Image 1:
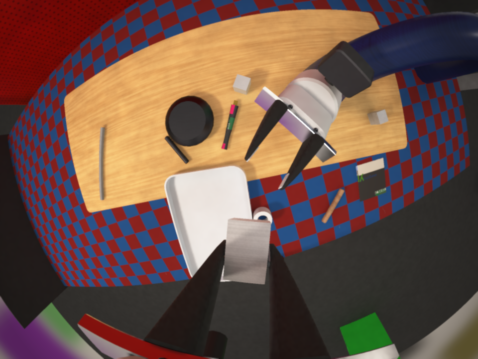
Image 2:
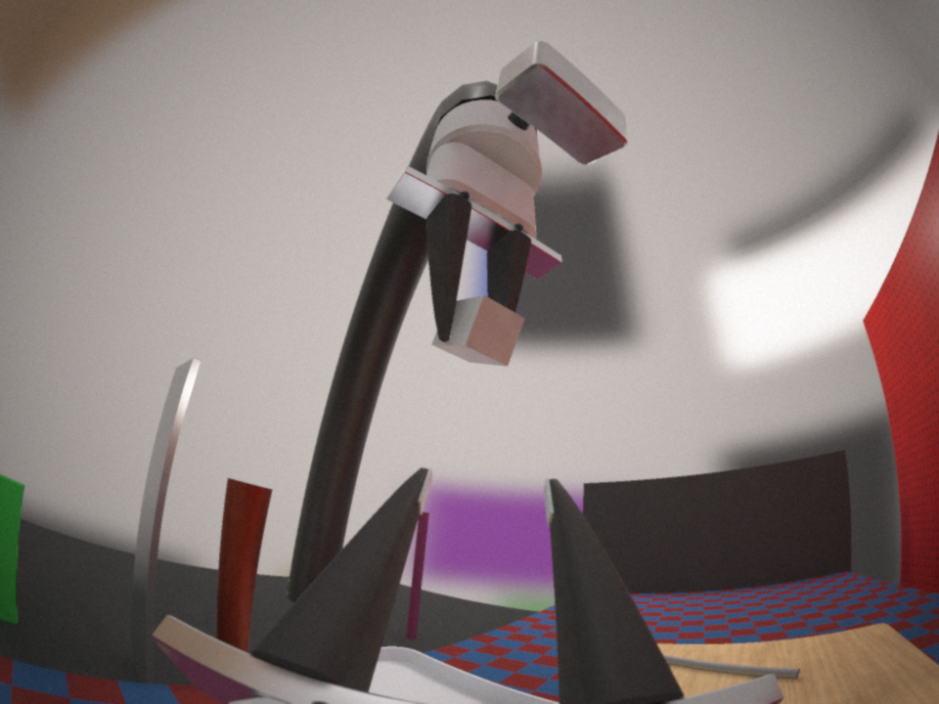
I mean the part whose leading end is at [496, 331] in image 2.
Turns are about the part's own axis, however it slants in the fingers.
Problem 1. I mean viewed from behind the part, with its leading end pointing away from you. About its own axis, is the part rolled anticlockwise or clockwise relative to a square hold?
anticlockwise
